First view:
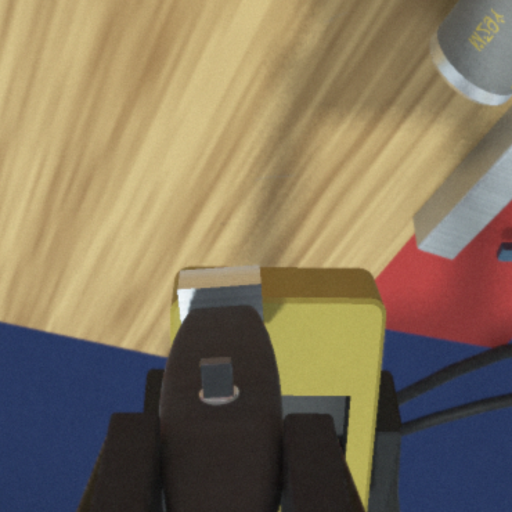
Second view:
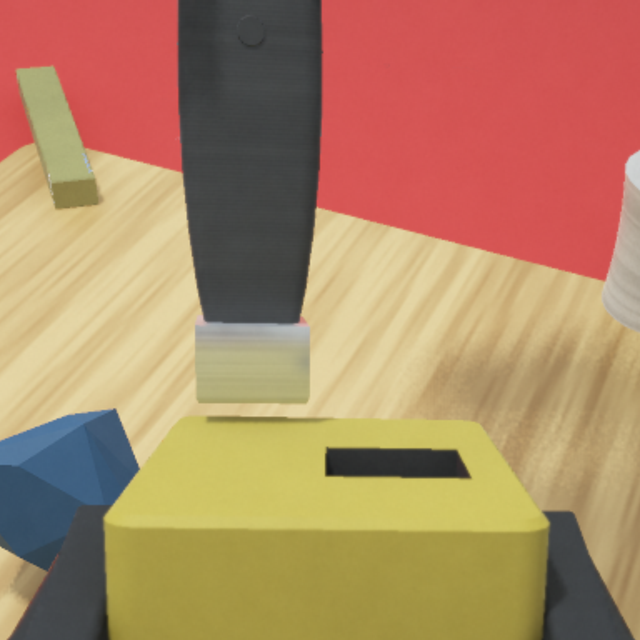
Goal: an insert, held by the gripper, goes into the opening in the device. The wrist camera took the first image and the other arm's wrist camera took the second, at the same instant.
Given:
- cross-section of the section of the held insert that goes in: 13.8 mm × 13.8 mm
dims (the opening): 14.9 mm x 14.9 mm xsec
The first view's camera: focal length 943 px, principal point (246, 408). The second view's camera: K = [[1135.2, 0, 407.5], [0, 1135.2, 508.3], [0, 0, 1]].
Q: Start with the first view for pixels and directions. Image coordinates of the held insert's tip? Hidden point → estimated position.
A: (222, 303)
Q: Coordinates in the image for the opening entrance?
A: (309, 429)
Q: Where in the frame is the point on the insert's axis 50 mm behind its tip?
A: (221, 452)
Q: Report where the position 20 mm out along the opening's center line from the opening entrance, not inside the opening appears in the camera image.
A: (318, 487)
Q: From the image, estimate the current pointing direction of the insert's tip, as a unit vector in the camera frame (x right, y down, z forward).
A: [-0.02, -0.49, 0.87]
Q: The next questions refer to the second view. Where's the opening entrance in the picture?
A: (395, 462)
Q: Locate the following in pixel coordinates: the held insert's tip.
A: (252, 395)
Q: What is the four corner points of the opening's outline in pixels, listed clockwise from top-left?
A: (325, 447), (457, 449), (472, 478), (324, 476)
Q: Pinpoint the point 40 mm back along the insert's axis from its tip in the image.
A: (250, 62)
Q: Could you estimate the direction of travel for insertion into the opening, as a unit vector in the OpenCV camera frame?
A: [-0.03, 0.97, 0.25]
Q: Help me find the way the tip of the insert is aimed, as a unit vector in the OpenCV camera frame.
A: [-0.03, 0.97, 0.25]
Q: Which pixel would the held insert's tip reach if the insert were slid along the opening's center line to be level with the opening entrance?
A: (252, 415)
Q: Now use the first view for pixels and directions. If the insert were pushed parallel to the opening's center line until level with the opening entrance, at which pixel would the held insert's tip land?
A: (222, 297)
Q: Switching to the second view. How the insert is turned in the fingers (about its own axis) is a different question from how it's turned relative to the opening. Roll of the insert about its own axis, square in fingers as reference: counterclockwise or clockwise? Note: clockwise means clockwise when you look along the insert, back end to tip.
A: counterclockwise
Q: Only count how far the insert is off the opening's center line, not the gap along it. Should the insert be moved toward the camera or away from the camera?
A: toward the camera
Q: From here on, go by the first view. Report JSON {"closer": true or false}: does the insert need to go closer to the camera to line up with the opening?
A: {"closer": false}
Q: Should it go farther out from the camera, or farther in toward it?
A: Farther out from the camera, 29 mm.
